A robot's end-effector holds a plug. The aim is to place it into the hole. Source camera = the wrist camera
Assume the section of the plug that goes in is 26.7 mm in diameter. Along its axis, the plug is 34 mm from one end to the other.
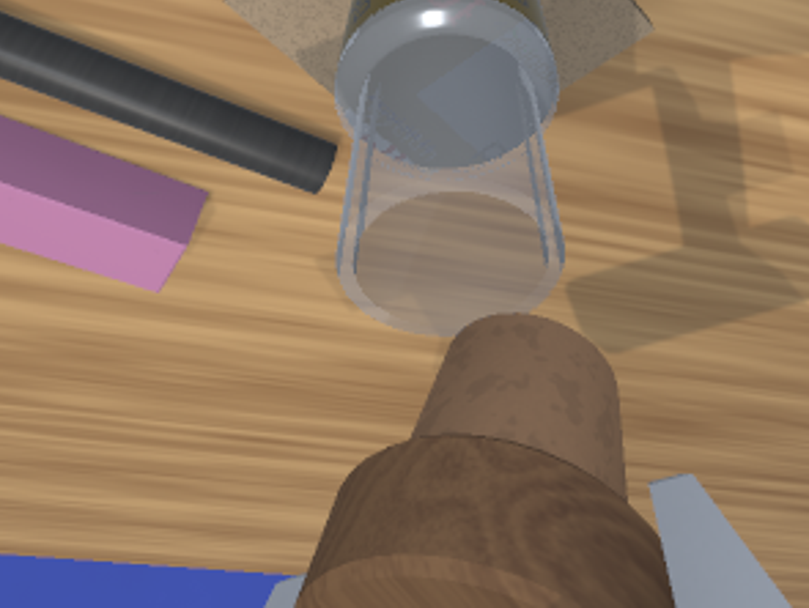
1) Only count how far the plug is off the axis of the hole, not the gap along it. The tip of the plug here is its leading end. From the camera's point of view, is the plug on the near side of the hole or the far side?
The far side.

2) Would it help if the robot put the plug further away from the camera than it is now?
No

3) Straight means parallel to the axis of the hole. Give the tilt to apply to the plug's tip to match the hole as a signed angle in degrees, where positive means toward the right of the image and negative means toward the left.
-15°

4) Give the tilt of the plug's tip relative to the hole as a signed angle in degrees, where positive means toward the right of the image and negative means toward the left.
+15°

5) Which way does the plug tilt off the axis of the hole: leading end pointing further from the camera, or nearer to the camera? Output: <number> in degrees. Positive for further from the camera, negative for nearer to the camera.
9

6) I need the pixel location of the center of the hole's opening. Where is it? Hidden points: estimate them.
(451, 263)

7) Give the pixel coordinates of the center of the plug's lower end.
(529, 382)

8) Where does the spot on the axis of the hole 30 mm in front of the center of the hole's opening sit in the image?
(457, 511)

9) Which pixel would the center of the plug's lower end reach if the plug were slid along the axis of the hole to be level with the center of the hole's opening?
(520, 307)
